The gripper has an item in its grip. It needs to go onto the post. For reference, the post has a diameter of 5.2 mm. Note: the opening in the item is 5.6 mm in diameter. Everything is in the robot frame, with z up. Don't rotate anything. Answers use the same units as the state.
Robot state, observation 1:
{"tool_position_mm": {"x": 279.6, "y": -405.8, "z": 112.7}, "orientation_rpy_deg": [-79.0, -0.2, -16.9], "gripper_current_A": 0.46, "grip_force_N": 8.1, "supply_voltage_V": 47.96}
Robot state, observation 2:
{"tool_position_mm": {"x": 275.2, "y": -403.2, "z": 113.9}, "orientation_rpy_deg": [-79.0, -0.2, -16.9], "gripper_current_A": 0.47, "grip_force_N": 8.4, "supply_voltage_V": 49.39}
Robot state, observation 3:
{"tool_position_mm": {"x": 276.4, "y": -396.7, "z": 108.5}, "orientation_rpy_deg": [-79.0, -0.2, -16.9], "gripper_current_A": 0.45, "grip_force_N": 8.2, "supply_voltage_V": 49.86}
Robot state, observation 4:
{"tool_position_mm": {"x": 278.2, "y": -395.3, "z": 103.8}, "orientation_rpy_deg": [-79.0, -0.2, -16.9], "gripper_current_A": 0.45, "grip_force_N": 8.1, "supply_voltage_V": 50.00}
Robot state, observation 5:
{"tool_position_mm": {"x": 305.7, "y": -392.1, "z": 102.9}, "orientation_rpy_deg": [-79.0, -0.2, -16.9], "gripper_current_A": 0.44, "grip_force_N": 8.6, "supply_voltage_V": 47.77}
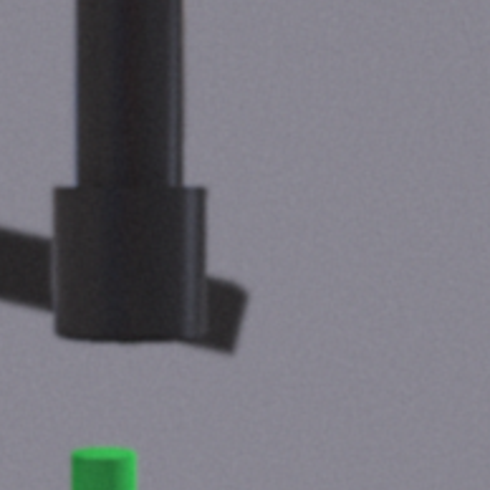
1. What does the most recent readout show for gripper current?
0.44 A
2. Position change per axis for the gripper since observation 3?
{"x": 29.3, "y": 4.6, "z": -5.6}
